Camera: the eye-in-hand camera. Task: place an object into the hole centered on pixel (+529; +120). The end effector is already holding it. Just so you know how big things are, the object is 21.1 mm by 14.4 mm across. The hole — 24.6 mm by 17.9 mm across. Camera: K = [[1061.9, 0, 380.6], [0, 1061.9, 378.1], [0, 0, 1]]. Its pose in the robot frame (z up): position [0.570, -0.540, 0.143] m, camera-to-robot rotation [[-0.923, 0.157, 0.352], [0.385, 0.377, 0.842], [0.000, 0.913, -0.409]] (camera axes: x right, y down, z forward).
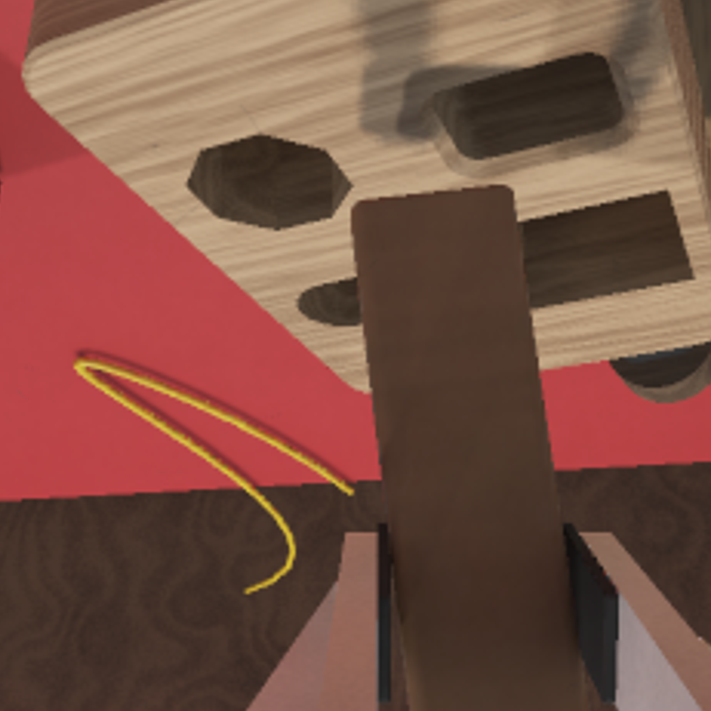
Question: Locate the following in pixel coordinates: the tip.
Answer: (428, 207)
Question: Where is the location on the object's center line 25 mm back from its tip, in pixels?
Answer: (453, 392)
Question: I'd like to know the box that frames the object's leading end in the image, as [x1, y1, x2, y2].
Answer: [355, 183, 508, 230]
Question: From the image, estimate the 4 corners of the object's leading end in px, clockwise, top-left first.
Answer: (355, 200), (508, 183), (495, 214), (356, 230)
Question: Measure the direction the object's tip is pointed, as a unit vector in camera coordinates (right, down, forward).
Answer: [-0.12, -0.98, 0.15]
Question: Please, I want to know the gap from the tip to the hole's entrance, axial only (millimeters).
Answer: 14.9
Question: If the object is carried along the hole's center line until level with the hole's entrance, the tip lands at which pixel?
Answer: (426, 116)
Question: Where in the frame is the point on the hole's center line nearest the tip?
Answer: (535, 211)
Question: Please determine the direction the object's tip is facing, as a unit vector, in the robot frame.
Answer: [0.01, -0.29, -0.96]
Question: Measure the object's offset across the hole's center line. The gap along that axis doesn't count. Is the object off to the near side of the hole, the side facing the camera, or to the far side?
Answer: near
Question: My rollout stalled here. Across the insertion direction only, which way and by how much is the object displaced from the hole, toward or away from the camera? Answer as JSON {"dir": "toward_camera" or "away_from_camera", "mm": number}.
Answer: {"dir": "toward_camera", "mm": 2.6}
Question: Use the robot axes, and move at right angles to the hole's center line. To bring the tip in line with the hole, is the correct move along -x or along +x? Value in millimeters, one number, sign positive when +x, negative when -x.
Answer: -12.9
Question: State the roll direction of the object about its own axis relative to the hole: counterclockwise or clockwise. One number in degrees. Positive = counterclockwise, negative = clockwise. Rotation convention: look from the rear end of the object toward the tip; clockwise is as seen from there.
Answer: -23
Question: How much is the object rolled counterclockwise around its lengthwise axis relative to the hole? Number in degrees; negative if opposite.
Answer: -23
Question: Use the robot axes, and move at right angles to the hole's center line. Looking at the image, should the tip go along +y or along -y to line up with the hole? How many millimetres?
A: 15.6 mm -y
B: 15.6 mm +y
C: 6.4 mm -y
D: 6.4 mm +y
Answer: D
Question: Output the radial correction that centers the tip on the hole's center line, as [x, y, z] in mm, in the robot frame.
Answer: [-12.9, 6.4, 0.0]
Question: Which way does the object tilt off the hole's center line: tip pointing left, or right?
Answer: Left
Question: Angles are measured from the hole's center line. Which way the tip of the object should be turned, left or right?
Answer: It should be turned to the right.
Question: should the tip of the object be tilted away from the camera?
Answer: yes
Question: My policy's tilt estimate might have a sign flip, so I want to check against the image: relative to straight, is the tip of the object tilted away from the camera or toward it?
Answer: The tip is tilted toward the camera.
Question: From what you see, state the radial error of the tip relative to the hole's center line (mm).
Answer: 14.4
